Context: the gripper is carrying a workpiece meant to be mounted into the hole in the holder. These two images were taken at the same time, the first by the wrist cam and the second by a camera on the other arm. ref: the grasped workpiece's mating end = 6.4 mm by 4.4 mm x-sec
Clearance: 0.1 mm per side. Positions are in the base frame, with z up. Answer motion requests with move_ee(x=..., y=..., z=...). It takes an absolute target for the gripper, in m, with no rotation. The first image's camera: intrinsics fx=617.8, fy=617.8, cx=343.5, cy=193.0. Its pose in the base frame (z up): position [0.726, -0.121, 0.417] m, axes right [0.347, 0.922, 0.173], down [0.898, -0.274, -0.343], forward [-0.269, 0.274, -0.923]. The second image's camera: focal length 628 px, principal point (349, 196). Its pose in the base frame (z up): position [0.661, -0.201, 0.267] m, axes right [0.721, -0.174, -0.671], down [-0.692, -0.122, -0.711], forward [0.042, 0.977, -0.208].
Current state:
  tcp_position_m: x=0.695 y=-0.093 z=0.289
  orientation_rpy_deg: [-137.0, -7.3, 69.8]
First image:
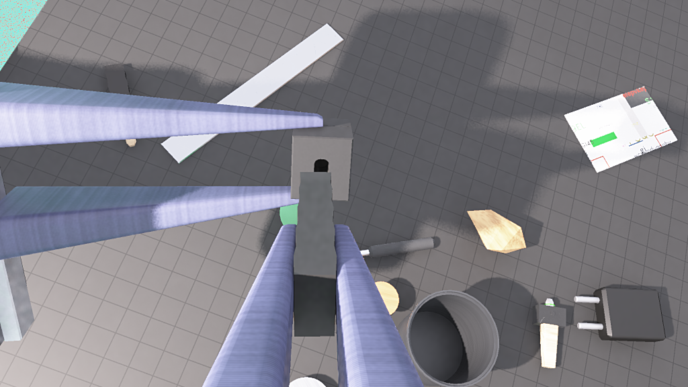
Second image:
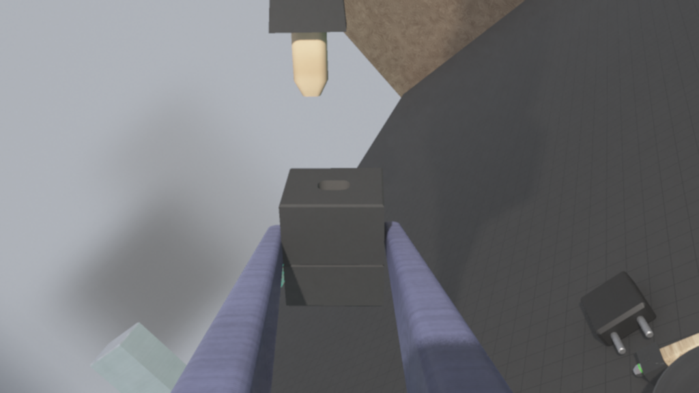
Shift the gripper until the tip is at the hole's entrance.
move_ee(x=0.687, y=-0.086, z=0.272)
